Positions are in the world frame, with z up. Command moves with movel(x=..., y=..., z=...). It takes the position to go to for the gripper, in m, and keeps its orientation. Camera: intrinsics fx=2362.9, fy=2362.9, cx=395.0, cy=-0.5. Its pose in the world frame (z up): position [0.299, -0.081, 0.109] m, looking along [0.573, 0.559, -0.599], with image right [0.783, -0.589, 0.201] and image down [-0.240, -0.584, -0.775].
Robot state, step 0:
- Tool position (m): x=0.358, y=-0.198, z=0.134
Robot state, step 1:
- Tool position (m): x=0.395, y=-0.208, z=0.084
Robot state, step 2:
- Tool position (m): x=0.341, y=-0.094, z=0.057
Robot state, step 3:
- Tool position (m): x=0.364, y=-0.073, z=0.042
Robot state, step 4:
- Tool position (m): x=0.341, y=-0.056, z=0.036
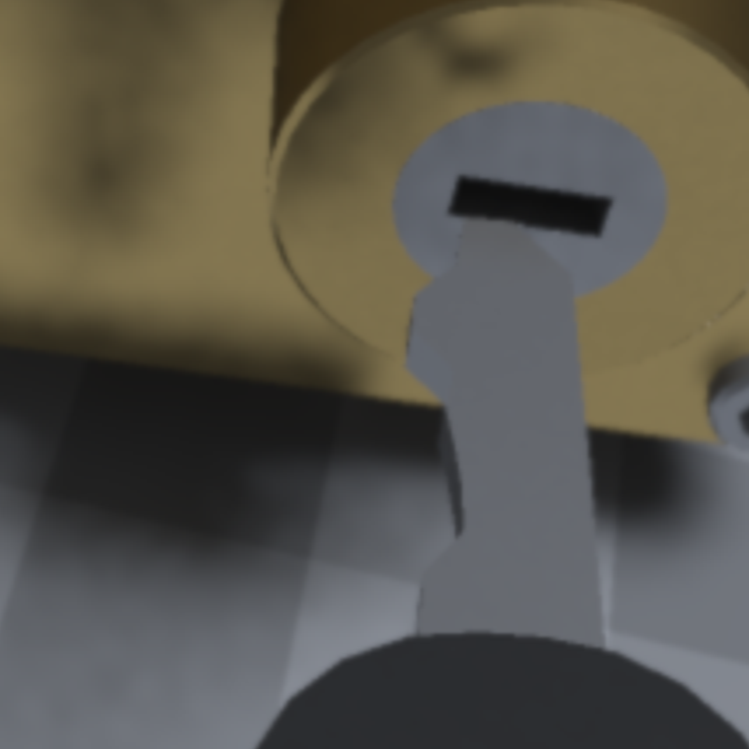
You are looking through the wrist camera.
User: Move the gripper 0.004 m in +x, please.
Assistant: movel(x=0.345, y=-0.056, z=0.036)

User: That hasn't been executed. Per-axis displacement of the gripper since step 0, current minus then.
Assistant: x=-0.017, y=0.142, z=-0.098

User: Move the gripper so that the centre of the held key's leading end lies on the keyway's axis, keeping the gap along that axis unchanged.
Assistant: movel(x=0.344, y=-0.058, z=0.033)
